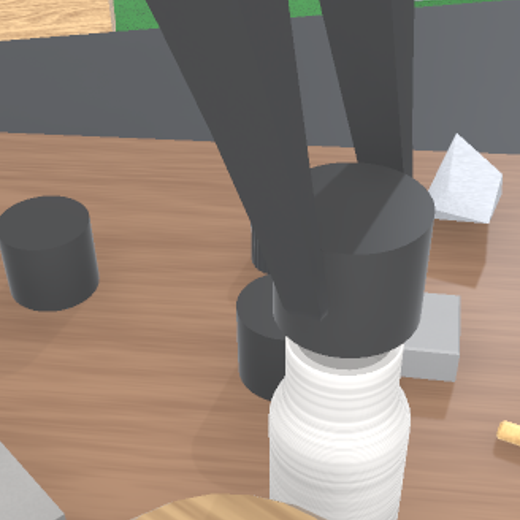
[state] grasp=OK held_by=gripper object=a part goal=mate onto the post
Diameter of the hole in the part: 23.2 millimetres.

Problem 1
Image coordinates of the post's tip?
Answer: (344, 336)

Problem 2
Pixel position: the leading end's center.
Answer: (346, 308)

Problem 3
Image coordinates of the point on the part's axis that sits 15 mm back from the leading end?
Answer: (350, 243)

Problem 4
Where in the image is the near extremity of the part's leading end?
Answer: (343, 359)

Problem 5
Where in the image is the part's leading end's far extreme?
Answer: (349, 263)

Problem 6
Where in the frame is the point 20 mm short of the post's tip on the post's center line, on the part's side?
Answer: (350, 251)

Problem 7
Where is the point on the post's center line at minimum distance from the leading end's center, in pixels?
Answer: (346, 308)

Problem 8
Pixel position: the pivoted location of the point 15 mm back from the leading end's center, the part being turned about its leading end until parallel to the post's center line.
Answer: (350, 243)

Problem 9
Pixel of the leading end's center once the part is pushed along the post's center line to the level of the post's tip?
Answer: (344, 336)
